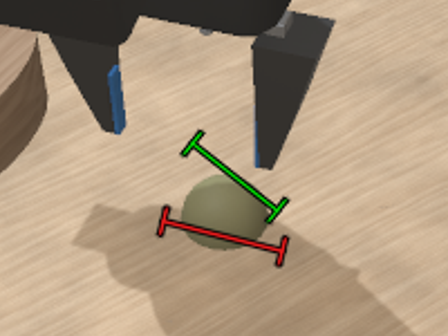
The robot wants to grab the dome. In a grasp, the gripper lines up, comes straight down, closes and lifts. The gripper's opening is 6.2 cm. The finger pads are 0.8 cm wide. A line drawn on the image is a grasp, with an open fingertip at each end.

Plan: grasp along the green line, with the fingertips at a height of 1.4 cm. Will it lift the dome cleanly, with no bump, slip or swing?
No
